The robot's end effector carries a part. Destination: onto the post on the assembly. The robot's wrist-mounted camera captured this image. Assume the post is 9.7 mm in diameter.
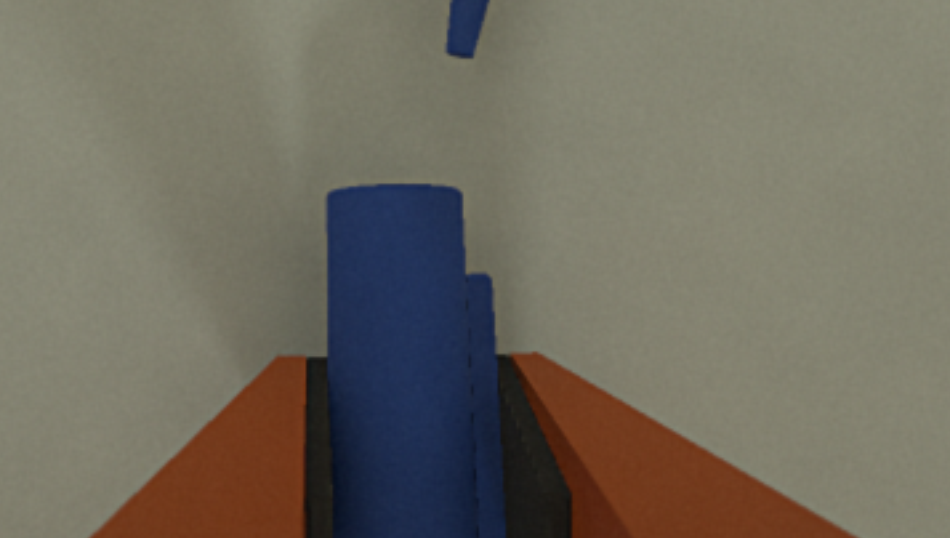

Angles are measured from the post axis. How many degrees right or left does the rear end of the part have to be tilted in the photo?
13° left.

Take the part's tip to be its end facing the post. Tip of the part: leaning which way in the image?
Left

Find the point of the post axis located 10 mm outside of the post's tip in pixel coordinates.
(441, 151)

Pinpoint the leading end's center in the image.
(394, 191)

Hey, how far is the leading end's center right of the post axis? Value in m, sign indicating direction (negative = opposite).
-0.0038

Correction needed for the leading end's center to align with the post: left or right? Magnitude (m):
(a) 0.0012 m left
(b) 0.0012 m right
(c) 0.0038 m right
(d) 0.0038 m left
c

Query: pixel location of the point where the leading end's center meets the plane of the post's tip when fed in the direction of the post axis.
(422, 47)

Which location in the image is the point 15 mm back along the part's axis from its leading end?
(398, 353)

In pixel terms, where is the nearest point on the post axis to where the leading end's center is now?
(432, 200)

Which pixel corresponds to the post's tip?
(459, 55)

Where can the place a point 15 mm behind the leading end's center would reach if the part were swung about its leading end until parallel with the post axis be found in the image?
(363, 349)

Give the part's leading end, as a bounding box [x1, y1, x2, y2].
[327, 183, 462, 199]

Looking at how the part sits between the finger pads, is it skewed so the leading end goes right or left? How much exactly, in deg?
0°
